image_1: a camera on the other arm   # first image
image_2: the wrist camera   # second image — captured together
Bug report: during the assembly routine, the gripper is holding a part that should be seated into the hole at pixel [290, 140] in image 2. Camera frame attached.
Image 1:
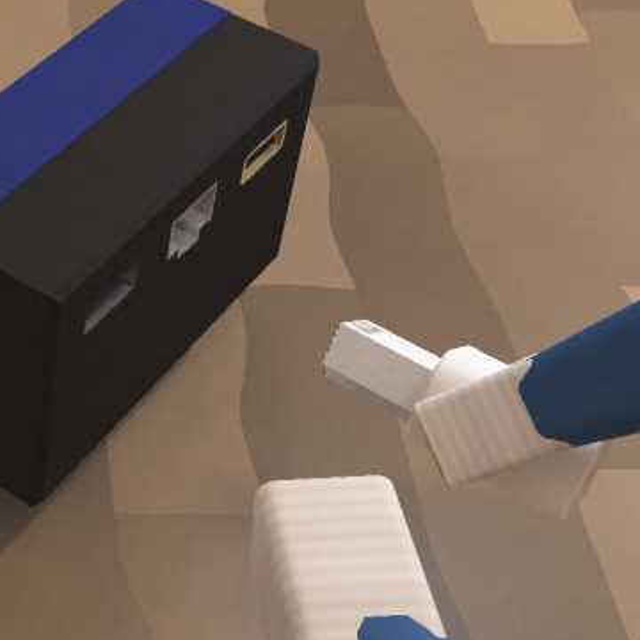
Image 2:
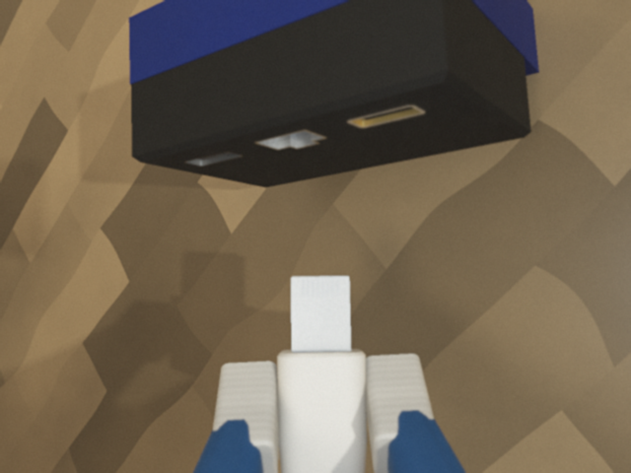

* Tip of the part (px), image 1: (343, 340)
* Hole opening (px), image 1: (192, 220)
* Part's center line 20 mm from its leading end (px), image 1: (468, 407)
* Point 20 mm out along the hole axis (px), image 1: (307, 280)
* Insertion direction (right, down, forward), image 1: [-0.79, -0.42, 0.45]
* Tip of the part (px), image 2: (320, 276)
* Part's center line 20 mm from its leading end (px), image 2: (321, 376)
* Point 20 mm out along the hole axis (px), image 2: (295, 239)
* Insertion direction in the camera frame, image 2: [-0.05, -0.99, 0.12]
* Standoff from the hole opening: 2.73 cm
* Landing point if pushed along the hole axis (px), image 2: (313, 147)
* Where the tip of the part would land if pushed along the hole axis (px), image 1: (186, 257)
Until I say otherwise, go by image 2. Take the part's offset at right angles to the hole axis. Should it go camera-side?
Yes.
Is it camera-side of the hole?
No.
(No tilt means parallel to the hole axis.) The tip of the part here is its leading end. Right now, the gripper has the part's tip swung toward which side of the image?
Right
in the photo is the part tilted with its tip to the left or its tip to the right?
right
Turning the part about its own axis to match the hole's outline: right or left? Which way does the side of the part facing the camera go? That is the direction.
Left
